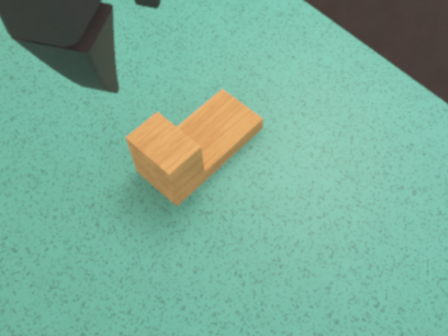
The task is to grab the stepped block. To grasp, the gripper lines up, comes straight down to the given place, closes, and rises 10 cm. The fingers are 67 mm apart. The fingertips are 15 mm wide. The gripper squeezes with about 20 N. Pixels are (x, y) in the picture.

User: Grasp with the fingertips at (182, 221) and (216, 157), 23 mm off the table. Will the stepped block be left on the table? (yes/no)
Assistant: yes
